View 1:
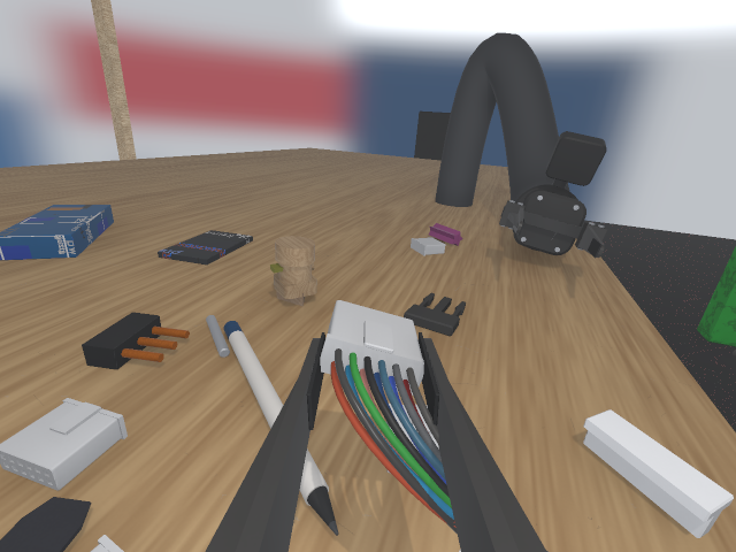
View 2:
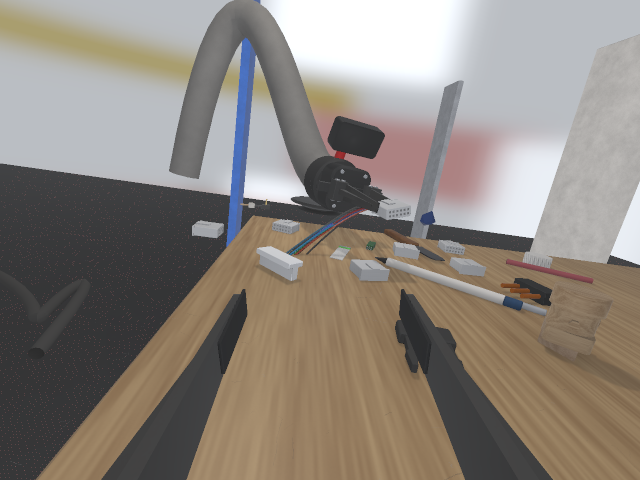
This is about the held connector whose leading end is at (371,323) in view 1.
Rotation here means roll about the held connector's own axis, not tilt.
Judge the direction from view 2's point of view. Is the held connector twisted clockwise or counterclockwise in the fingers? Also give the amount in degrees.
Counterclockwise, 17°
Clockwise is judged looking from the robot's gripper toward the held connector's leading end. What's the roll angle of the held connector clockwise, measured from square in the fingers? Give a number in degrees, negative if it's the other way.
17
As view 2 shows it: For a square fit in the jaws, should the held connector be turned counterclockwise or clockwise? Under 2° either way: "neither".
Clockwise
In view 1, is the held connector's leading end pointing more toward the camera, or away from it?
Away
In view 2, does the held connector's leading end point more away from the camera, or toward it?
Toward
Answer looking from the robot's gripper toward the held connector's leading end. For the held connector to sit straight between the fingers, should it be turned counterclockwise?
Yes
